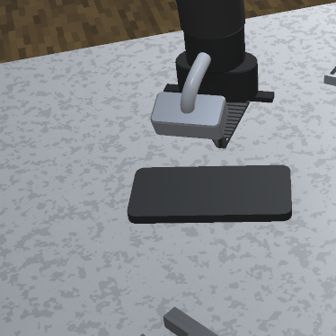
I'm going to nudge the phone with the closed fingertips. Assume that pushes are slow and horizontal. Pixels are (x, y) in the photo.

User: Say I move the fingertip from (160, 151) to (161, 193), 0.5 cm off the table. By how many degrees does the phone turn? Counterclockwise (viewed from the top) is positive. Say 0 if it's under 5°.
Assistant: 22
